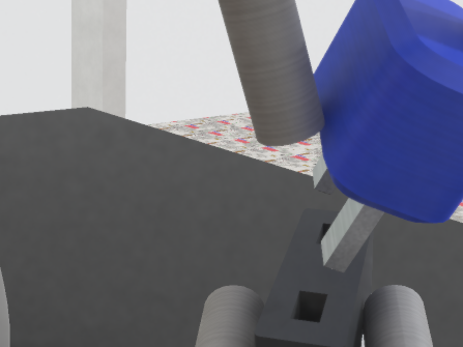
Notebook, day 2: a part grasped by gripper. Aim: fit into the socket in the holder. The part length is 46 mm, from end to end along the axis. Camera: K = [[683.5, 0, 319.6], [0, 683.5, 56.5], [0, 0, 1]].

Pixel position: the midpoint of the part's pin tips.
[325, 218]

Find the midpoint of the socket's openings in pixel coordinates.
[321, 267]

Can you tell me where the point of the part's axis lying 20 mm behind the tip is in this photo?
[375, 139]

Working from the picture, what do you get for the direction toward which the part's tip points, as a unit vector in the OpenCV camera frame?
[-0.46, 0.81, 0.36]

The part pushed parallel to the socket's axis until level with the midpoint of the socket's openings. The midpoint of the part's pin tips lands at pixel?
[325, 245]

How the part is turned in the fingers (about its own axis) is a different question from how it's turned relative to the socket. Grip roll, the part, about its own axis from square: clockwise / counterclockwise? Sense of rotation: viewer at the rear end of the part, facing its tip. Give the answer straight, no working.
Clockwise

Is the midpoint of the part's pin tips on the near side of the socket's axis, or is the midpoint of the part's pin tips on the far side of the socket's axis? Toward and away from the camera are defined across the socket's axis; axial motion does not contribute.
Far side

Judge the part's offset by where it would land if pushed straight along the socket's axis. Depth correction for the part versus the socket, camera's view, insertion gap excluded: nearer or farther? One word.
nearer

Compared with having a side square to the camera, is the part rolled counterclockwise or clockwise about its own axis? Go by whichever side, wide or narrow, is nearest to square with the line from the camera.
Counterclockwise

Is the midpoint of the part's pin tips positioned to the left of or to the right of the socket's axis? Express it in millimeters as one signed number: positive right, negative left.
0.7

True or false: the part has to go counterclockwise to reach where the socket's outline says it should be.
False.

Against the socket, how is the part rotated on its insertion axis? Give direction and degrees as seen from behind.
Anticlockwise 18°

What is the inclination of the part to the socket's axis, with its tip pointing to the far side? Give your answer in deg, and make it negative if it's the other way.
5

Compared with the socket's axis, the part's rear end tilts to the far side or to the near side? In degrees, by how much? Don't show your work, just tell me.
Near side, 5°

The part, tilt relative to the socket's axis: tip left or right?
Left
